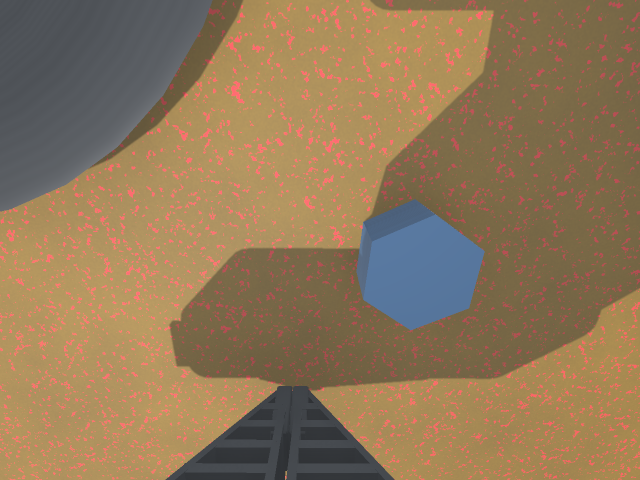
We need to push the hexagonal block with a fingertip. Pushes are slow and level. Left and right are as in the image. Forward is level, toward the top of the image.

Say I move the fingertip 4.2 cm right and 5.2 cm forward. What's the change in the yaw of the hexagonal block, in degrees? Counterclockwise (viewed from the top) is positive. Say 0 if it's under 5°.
38
